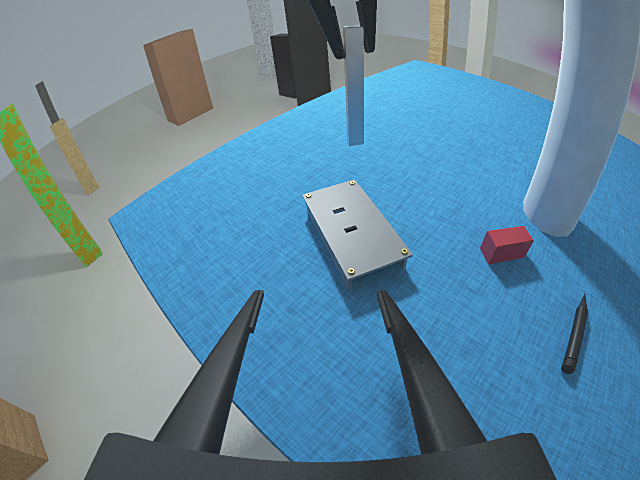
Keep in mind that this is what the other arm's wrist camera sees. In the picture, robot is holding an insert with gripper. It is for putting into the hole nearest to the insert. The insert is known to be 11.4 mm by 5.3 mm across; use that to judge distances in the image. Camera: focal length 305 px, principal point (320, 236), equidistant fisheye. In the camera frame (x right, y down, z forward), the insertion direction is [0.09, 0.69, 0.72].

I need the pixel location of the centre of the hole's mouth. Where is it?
(350, 229)
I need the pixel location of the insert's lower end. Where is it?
(355, 144)
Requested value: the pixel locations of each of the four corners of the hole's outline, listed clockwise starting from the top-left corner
(343, 229), (355, 225), (357, 229), (346, 233)
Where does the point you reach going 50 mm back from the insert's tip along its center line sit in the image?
(354, 79)
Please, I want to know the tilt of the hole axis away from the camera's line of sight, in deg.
44.8°
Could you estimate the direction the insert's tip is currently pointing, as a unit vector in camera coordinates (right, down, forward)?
[0.07, 0.69, 0.72]
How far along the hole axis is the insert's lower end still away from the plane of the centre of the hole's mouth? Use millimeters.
88.7 mm
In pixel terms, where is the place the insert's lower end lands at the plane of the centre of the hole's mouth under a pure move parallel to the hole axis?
(356, 229)
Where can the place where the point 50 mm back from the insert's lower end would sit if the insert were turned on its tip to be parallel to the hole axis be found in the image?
(353, 79)
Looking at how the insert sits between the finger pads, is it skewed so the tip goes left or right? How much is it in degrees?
left, 9.0°
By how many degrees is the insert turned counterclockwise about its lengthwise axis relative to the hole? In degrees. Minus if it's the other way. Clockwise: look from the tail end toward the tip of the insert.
-8.3
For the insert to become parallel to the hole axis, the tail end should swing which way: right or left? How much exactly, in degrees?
left, 1.0°
